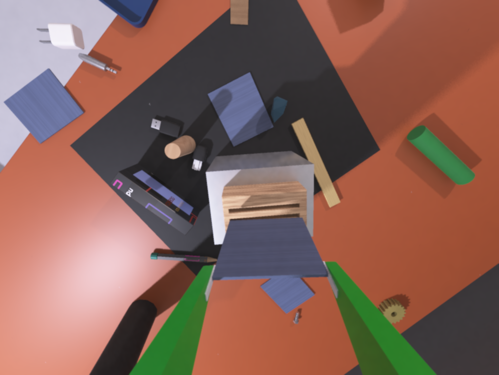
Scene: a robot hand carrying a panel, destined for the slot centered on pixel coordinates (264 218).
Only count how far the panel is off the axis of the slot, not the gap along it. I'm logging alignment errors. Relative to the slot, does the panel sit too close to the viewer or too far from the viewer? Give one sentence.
It sits too close to the viewer.
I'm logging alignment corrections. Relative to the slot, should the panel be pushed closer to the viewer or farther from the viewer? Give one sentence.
It should be pushed farther from the viewer.
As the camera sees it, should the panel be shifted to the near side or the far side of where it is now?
the far side
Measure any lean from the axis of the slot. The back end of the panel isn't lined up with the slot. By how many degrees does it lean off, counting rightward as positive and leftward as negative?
-4.6°
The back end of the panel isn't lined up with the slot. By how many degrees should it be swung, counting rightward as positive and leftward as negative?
+4.6°
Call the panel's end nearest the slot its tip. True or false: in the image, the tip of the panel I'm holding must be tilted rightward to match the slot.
False
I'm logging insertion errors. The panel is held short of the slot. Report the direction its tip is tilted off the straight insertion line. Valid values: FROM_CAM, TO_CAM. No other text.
FROM_CAM
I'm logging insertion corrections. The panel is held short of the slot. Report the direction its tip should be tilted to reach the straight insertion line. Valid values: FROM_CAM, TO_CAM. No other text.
TO_CAM
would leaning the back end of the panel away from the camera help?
yes
